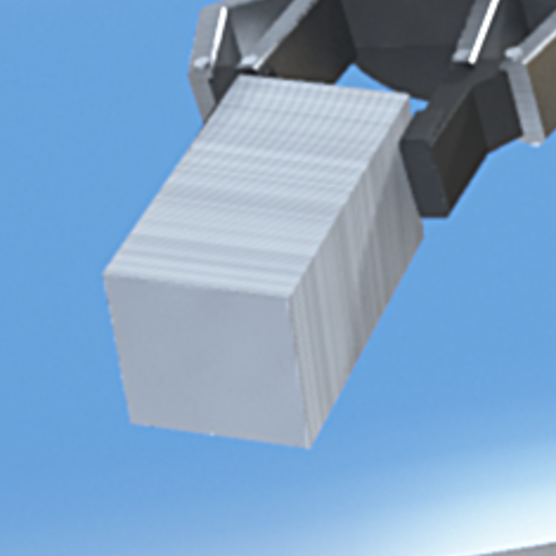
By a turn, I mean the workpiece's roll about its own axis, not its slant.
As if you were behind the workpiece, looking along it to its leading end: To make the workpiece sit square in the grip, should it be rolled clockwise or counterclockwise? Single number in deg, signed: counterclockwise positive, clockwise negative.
-9
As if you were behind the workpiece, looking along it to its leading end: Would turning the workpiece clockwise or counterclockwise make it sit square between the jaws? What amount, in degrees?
9 degrees clockwise
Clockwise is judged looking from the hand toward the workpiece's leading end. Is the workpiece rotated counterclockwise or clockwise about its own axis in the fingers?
Counterclockwise
